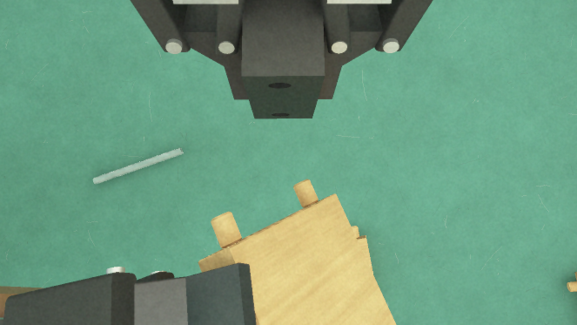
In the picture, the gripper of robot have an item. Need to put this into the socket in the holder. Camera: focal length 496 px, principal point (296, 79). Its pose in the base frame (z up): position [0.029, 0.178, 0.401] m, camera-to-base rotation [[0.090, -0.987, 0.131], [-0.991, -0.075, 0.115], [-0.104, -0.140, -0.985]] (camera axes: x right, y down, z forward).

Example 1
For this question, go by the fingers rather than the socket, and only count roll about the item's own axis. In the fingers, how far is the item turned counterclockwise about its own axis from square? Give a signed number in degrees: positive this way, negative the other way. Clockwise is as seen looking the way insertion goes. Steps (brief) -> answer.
Across its leading end, its midline runs from (258, 200) to (271, 193)
Square in the fingers, that would run from (257, 200) to (273, 192)
So it's rolled about 13° counterclockwise
Answer: 13

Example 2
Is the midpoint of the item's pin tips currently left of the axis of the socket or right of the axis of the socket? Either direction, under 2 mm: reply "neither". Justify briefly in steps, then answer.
Leading end at (265, 196), socket at (280, 102)
Gap along the axis ≈ 30.1 mm
Pushed straight in, it lands at (265, 104)
Its miss has a component of 14.6 px left
Scale that way ≈ 3.01 px/mm
Offset = 14.6 / 3.01 = 4.9 mm
Answer: Left

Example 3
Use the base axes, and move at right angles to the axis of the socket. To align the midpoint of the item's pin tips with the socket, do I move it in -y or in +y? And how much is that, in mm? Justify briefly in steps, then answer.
Move right ≈ 4.9 mm, along [0.09, -0.98, -0.15]
Move away from the camera ≈ -4.2 mm, along [-0.14, 0.14, -0.98]
y: 4.9 × -0.98 + -4.2 × 0.14 = -5.4 mm
Answer: -y, 5.4 mm

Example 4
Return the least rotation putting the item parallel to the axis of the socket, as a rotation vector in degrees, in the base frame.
[-3, 4, -23]

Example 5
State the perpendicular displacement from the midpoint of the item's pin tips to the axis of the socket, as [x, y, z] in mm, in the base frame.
[1.0, -5.4, 3.4]

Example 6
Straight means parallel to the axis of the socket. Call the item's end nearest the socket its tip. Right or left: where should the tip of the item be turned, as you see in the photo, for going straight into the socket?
right

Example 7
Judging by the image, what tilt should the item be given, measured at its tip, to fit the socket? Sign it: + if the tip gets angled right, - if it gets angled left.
24°

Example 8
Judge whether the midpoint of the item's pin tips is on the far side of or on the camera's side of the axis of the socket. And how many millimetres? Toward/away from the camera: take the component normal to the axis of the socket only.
Far side, 4.2 mm

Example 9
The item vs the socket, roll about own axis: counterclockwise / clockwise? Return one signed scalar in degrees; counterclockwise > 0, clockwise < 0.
38

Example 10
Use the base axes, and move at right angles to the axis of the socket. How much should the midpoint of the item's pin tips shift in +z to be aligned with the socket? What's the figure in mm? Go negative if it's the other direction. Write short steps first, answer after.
Move right ≈ 4.9 mm, along [0.09, -0.98, -0.15]
Move away from the camera ≈ -4.2 mm, along [-0.14, 0.14, -0.98]
z: 4.9 × -0.15 + -4.2 × -0.98 = 3.4 mm
Answer: 3.4

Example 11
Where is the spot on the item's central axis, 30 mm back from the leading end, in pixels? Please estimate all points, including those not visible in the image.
(304, 288)

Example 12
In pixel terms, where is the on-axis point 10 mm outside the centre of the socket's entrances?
(280, 132)

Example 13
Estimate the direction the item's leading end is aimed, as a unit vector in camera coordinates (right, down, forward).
[-0.41, -0.88, 0.22]

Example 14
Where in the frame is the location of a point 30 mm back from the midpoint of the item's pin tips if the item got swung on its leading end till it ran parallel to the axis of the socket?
(264, 297)
